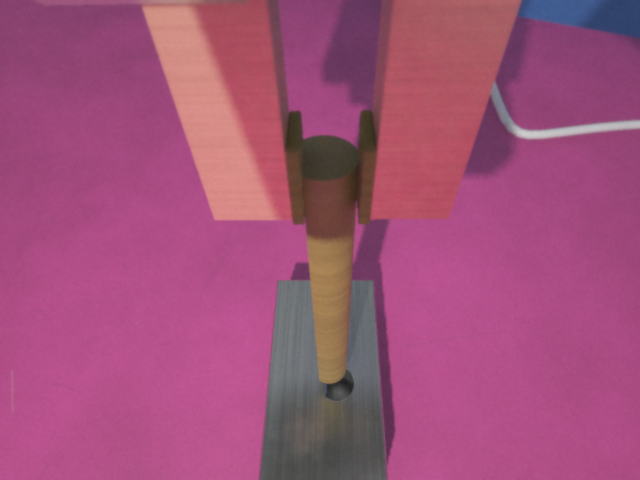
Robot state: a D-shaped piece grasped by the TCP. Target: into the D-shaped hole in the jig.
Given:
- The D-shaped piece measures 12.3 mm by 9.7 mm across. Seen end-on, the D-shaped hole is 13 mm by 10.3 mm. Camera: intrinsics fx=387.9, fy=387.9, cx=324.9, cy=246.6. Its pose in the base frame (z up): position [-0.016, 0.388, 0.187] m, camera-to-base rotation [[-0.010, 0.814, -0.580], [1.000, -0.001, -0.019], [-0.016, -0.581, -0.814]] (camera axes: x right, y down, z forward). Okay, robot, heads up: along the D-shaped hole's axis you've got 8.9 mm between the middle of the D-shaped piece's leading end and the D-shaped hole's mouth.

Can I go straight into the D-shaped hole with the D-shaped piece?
No. Swing the D-shaped piece's tail end 3.0° toward the viewer, pivoting on its lower end. Shift the D-shaped piece 2.7 mm to the right and 3.1 mm toward the viewer. Then slide it straight in.
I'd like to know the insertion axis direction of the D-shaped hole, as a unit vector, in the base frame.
[0.00, 0.00, -1.00]
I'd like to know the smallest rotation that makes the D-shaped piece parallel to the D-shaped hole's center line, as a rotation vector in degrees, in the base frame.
[0, 3, 0]
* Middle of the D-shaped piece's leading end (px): (329, 366)
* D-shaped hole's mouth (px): (336, 382)
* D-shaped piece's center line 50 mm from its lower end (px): (327, 292)
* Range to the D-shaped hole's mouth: 15.3 cm
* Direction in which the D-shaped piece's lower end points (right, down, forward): [0.02, 0.62, 0.78]
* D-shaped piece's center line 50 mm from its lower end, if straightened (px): (327, 301)
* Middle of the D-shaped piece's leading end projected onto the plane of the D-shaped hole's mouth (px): (329, 374)
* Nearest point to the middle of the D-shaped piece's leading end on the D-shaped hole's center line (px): (336, 375)
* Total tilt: 3.0°
